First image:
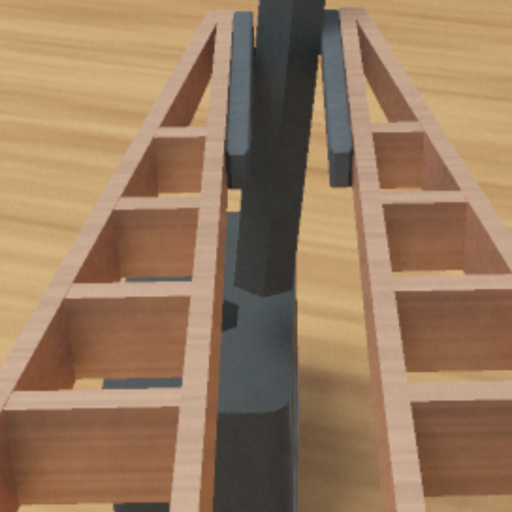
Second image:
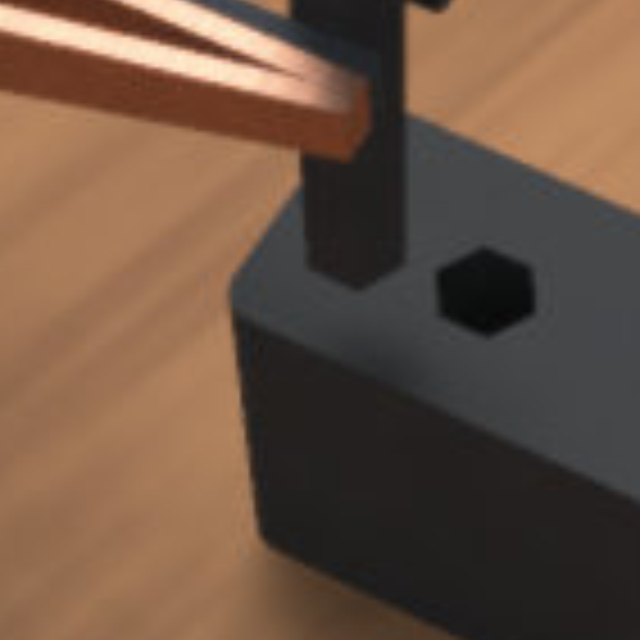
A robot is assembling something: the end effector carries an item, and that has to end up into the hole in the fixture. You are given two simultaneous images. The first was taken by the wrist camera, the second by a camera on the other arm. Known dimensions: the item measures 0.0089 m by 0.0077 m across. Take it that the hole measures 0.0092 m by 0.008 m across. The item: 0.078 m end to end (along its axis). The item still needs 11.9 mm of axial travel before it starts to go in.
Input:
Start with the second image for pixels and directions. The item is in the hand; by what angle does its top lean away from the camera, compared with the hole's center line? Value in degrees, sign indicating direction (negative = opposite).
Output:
-8
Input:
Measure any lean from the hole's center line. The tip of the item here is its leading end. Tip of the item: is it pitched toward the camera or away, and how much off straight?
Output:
Away, 8°
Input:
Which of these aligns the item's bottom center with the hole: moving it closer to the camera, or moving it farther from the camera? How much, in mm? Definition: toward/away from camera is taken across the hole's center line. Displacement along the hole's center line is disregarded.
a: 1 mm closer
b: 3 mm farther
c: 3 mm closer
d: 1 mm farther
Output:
b
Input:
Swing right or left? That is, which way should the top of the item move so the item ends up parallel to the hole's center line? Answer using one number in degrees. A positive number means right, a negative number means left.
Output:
-1
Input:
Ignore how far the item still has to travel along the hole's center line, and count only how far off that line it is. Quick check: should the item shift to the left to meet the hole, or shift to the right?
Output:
It should shift to the right.
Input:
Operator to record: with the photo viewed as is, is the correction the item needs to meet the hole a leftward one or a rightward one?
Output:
Rightward
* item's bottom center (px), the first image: (262, 279)
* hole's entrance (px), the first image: (209, 315)
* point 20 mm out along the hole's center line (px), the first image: (202, 197)
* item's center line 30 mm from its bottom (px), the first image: (284, 71)
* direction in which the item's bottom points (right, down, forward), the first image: [-0.09, 0.91, 0.39]
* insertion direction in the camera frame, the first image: [0.02, 0.88, 0.47]
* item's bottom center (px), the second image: (355, 242)
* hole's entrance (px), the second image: (485, 291)
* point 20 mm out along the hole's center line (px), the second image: (486, 140)
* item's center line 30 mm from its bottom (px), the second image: (347, 35)
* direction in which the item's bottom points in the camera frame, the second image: [-0.03, 0.36, 0.93]
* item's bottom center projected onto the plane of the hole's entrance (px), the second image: (360, 329)
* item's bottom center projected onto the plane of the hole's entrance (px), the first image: (265, 349)
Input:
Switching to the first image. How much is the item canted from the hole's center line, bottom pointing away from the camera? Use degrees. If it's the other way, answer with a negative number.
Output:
-4
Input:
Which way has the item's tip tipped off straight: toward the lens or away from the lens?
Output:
Toward the lens, by 4°.
